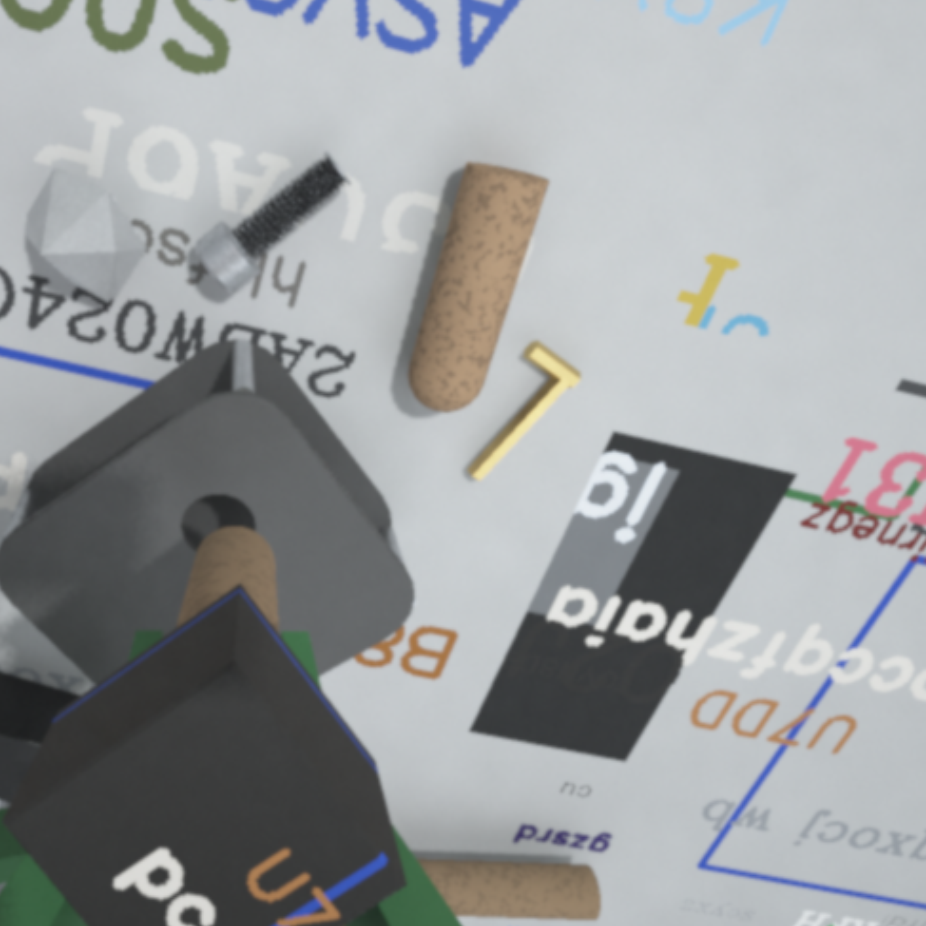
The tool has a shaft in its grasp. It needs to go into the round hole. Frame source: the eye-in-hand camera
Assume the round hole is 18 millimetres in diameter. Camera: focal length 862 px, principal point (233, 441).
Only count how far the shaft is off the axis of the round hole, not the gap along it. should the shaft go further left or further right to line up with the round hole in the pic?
further left
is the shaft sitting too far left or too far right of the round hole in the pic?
too far right
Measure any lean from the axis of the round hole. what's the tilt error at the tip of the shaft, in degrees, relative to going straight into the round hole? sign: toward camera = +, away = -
-17.4°
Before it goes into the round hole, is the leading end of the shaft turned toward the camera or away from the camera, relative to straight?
away
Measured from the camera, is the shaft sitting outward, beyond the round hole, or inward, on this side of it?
Inward
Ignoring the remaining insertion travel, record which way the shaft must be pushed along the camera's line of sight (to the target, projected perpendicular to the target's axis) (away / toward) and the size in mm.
Away, 4 mm
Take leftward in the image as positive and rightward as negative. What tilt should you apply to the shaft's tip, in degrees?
2.1°
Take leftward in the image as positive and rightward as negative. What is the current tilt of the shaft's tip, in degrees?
-2.1°
